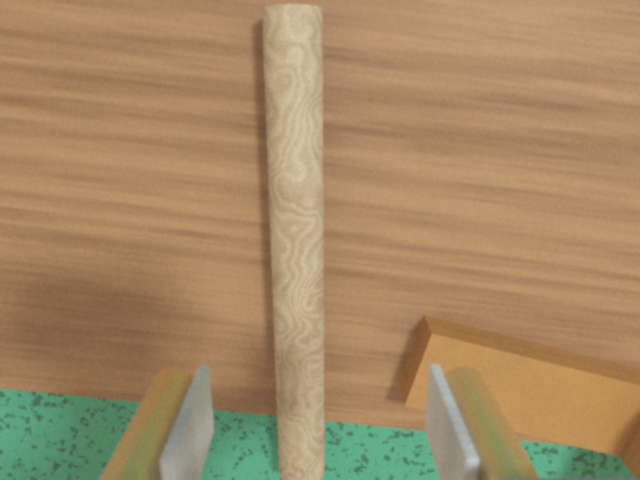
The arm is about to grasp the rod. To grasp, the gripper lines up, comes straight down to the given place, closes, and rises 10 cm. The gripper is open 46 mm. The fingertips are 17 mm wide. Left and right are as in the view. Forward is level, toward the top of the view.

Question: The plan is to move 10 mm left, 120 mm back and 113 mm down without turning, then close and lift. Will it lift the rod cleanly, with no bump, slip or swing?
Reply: Yes

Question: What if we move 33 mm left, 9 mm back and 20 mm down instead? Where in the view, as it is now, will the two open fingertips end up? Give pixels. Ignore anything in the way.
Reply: (102, 383) and (281, 382)

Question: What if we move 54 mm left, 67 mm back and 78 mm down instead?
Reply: (127, 424) and (242, 423)
